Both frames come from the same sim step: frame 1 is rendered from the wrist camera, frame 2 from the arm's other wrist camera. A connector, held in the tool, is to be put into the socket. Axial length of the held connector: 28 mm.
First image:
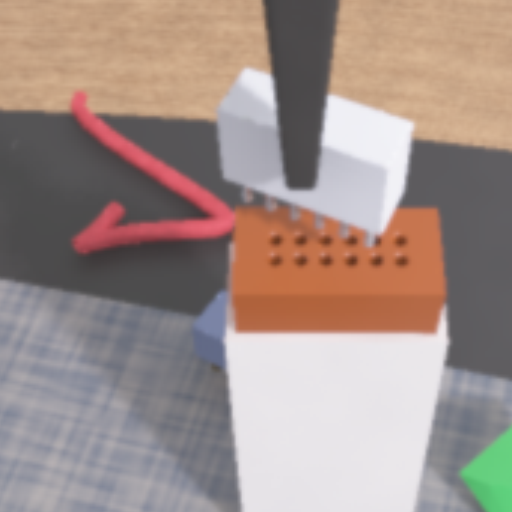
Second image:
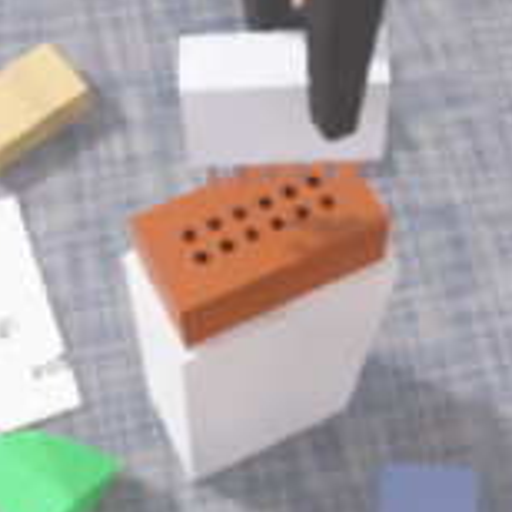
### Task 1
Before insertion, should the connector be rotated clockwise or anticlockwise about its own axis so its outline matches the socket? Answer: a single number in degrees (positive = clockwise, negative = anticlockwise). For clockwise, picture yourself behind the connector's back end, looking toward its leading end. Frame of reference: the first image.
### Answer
-24.7

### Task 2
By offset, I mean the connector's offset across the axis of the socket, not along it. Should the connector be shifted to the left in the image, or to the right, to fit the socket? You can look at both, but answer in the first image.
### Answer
It should be shifted to the right.

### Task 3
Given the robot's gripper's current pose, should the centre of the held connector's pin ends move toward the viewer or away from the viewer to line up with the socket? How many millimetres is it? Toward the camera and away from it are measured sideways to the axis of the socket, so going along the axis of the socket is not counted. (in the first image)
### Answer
away, 0.4 mm

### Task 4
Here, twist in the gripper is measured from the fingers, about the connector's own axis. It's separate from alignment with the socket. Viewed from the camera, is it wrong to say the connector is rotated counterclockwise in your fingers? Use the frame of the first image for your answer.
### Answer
Yes

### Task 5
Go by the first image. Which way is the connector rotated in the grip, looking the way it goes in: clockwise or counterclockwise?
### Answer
clockwise

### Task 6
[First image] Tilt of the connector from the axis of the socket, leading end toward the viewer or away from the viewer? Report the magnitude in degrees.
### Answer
away, 2.2°

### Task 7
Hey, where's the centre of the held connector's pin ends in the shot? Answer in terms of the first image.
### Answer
(312, 210)

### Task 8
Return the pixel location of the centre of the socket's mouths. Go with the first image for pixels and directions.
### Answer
(338, 249)

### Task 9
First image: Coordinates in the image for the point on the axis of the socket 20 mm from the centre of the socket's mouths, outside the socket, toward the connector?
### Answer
(341, 185)

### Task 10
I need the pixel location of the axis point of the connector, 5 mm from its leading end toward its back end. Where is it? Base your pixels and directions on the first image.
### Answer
(312, 194)

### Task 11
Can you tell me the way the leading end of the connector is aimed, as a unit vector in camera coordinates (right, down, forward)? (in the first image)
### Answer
[0.00, 0.43, 0.90]

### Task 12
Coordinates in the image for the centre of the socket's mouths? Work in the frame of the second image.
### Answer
(259, 217)

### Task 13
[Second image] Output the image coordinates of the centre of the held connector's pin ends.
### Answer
(285, 165)

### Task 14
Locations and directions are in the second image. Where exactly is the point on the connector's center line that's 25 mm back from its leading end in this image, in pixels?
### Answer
(283, 68)

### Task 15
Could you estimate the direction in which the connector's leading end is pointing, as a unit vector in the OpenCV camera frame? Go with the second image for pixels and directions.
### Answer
[0.00, 0.43, 0.90]

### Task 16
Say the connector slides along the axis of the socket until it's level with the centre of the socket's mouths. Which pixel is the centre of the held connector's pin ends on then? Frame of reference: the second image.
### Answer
(285, 205)

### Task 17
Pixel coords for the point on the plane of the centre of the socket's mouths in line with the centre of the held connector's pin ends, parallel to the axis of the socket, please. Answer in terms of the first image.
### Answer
(311, 249)

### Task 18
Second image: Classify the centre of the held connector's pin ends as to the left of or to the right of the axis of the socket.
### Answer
right
